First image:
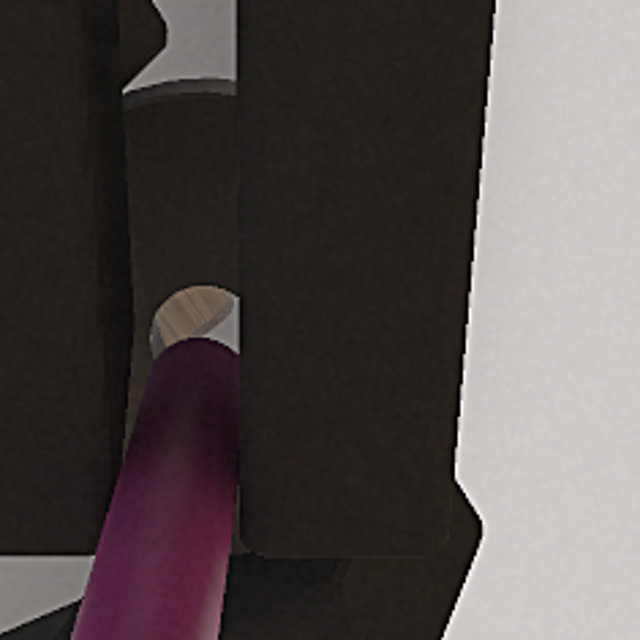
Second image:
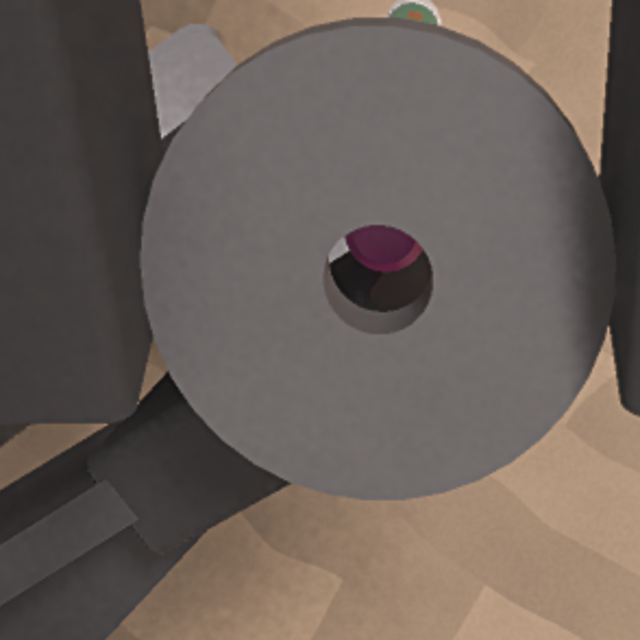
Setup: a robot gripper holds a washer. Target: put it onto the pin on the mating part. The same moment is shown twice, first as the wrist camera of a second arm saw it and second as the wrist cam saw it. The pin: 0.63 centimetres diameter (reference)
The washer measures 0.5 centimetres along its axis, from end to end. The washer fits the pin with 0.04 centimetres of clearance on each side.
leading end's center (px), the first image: [205, 340]
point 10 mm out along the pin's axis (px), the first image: [210, 336]
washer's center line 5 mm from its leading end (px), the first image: [209, 319]
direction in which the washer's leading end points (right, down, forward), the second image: [0.00, -0.47, 0.88]
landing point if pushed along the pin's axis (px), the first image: [193, 390]
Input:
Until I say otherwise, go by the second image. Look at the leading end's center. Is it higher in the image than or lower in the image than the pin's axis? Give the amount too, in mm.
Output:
higher, 1 mm
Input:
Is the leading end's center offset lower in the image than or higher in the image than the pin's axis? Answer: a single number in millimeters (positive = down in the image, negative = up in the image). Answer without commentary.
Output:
-1
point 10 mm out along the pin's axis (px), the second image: [380, 266]
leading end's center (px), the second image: [381, 260]
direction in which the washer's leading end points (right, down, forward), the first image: [-0.04, 0.50, -0.87]
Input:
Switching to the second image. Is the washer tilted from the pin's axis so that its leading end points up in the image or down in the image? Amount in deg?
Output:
0°
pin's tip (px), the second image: [385, 232]
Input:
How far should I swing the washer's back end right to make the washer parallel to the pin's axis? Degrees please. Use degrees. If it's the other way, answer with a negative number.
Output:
0
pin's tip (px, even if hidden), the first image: [200, 384]
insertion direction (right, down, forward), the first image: [-0.04, 0.50, -0.87]
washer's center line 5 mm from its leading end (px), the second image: [378, 279]
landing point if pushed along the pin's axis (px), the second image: [386, 225]
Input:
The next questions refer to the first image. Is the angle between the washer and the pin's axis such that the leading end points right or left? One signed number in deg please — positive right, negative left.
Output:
0
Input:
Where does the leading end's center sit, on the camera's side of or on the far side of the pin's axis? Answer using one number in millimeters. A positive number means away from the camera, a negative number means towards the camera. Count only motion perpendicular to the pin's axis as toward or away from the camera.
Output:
0
